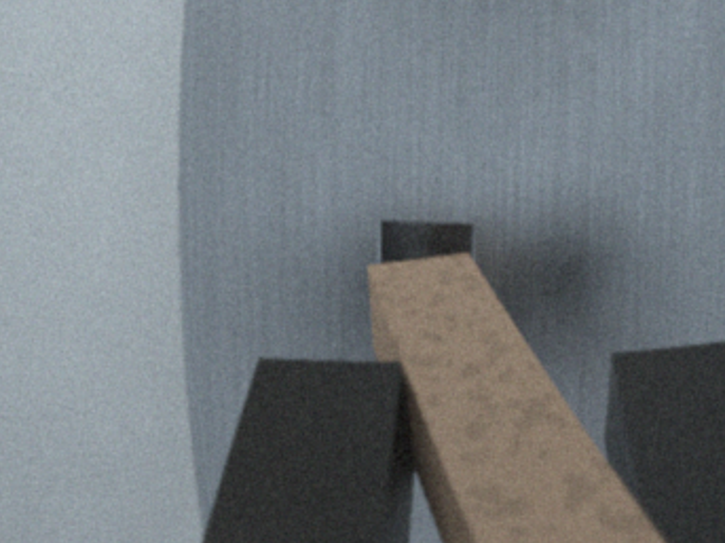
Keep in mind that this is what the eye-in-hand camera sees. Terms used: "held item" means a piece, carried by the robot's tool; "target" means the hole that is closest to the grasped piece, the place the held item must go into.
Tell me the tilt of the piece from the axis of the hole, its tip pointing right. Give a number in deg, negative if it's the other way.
-16
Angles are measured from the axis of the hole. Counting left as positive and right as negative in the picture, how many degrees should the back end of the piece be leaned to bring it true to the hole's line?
16°
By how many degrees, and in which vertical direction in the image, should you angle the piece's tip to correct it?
17° down
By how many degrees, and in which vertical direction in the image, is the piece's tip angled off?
17° up
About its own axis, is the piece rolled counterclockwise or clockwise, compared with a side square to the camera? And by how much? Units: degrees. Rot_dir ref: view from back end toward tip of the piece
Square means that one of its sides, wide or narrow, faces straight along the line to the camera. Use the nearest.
Clockwise, 18 degrees
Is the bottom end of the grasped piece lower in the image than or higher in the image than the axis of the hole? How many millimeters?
Lower, 0.8 mm
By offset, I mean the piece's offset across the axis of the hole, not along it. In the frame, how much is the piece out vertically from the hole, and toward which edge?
0.8 mm, toward the bottom edge
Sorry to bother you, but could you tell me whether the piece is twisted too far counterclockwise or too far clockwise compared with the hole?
Counterclockwise
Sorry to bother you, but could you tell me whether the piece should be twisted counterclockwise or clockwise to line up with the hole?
Clockwise
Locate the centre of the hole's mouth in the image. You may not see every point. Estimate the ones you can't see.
[425, 268]
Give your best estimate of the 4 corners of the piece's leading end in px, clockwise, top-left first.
[371, 266], [462, 255], [462, 329], [377, 342]
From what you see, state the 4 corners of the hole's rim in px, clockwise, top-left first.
[380, 222], [473, 224], [471, 313], [379, 310]
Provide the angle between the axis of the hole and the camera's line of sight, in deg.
13 degrees
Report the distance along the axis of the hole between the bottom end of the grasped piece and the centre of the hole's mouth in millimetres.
Hard to tell from nearly end-on: about 4 to 15 mm. A look from the side would settle it.
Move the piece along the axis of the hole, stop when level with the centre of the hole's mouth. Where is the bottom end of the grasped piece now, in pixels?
[424, 275]
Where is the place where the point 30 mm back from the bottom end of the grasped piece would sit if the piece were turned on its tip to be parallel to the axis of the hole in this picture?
[390, 426]
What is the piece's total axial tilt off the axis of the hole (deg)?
24 degrees
